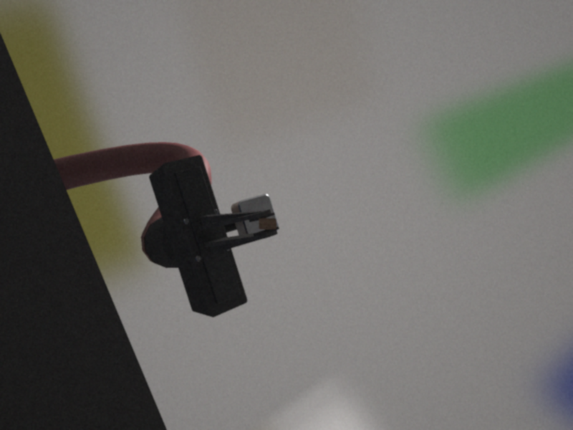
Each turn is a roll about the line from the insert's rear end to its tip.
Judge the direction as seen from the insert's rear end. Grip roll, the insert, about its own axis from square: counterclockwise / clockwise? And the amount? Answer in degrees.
counterclockwise, 16.7°
